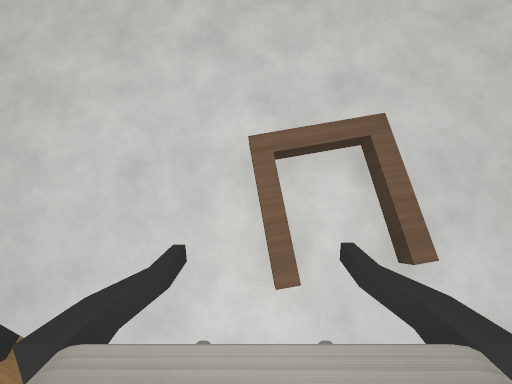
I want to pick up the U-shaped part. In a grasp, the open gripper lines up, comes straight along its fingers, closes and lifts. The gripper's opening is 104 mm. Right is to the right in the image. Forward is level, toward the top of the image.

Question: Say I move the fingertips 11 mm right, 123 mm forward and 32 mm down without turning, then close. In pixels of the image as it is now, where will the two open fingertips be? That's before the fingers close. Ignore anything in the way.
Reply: (219, 119) and (327, 116)

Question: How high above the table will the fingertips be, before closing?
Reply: 47 mm

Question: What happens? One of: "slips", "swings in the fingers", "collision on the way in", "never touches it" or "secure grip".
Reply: never touches it
